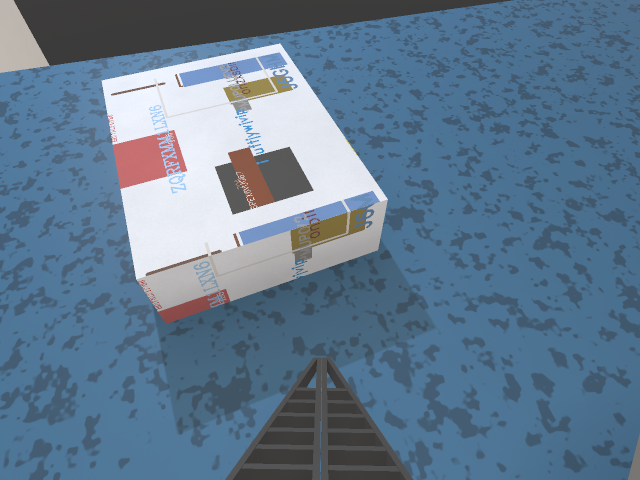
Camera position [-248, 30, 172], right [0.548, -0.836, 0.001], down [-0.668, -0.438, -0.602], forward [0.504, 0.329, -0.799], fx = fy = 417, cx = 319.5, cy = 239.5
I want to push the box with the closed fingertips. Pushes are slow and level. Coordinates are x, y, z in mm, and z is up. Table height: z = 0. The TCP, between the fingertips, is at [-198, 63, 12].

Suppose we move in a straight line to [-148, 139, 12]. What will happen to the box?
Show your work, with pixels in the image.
The push goes from [321, 363] to [249, 204].
In the image, it goes mostly up.
The center of mass is at [232, 160]. Projected to the push's height, it's at [234, 170].
The push's line passes through the center of mass.
Pushing up, through the center of mass, slides it with almost no turn.
Answer: It slides along with almost no turn.

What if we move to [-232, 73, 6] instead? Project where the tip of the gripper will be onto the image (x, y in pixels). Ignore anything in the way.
[245, 430]

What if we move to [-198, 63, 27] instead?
[322, 348]

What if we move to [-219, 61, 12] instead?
[294, 413]
